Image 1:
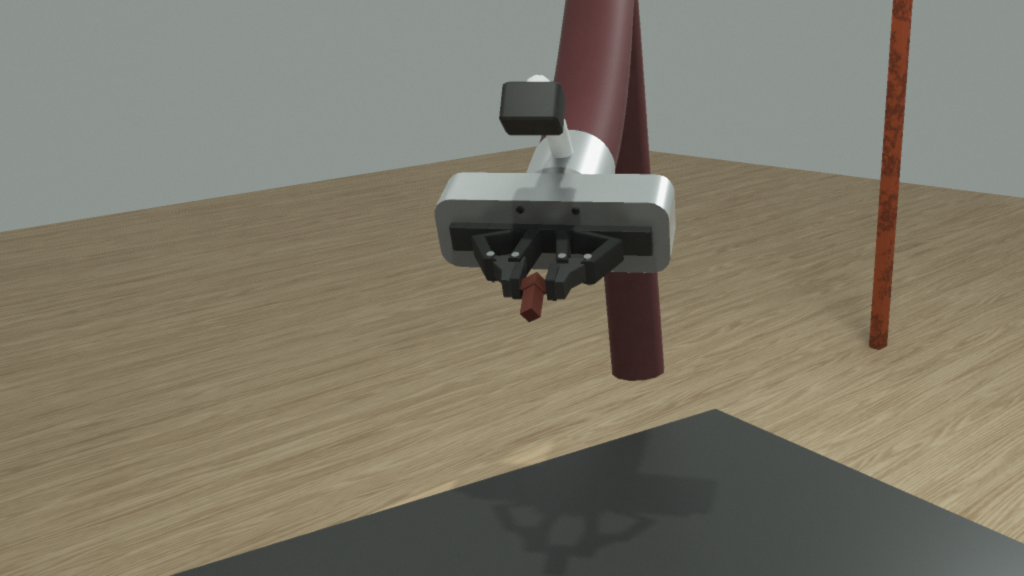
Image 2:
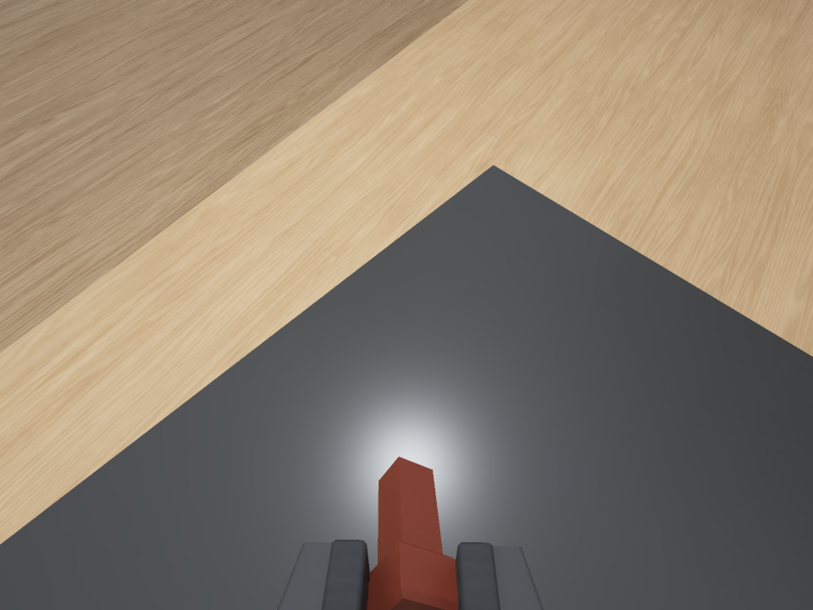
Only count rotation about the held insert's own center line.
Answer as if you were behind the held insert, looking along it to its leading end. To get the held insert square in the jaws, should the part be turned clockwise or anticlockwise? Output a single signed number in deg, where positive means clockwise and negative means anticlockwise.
-31
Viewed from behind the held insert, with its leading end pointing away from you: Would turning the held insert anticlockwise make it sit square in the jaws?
Yes
